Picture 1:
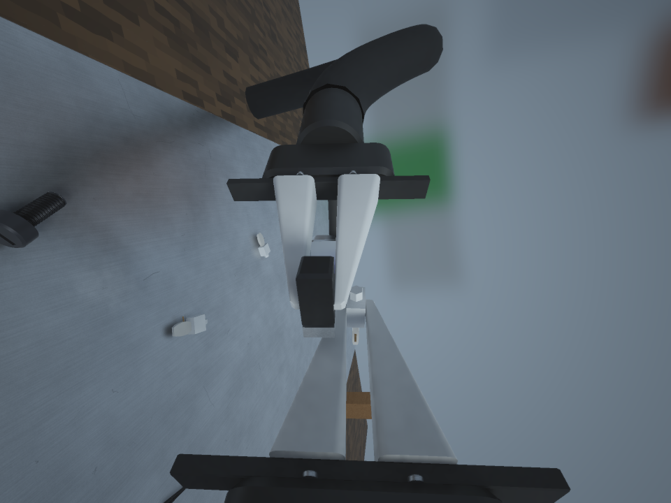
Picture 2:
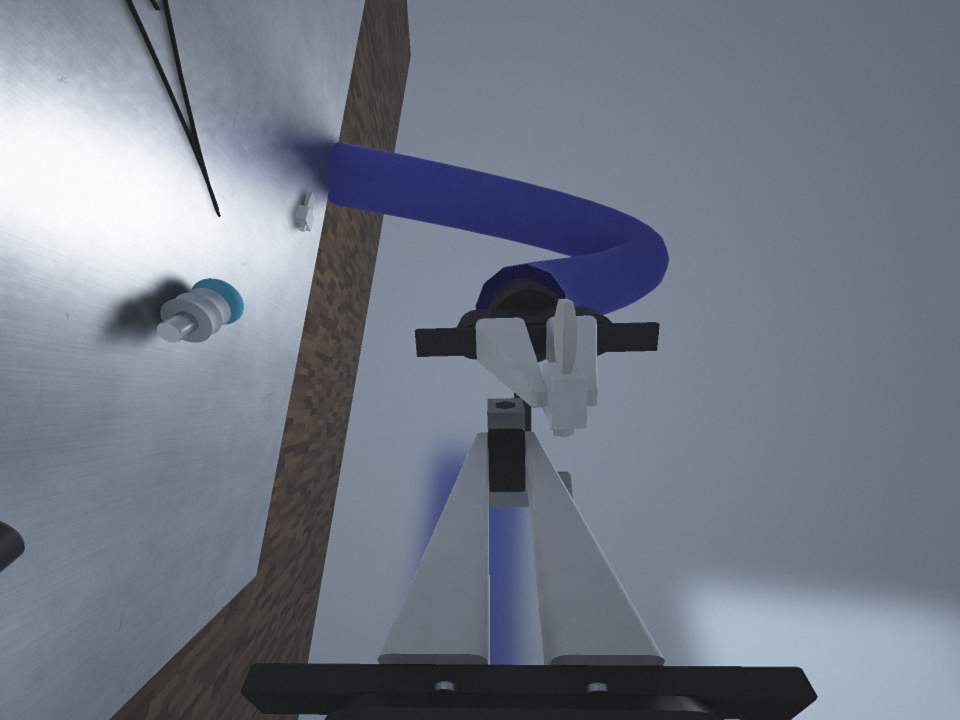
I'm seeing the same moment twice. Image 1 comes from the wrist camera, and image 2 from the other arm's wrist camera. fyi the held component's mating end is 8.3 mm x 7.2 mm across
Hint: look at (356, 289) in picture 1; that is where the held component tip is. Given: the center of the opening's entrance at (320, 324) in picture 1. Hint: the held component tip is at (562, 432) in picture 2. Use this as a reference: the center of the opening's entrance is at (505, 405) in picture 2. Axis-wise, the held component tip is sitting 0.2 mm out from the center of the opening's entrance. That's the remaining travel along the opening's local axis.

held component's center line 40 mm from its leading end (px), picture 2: (565, 316)
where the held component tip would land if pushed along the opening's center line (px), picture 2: (562, 433)
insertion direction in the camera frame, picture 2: [0.03, 0.97, 0.25]
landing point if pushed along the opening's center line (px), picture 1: (356, 289)
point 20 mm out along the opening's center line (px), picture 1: (322, 350)
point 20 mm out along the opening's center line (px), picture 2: (504, 358)
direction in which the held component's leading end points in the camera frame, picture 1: [-0.03, -0.83, -0.55]
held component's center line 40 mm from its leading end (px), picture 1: (355, 334)
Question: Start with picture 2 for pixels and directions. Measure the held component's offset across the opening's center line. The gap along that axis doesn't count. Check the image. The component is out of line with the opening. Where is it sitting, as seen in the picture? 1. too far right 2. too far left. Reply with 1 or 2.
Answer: 1
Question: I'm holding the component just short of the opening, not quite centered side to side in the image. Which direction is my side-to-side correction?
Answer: Leftward.
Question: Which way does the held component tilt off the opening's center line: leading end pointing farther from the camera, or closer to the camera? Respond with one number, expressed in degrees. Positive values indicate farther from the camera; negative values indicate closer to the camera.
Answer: +1
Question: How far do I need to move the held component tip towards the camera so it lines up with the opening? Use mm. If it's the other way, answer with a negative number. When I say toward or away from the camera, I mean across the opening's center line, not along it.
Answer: -25
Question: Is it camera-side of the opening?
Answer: Yes.
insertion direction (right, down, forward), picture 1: [-0.03, -0.85, -0.53]
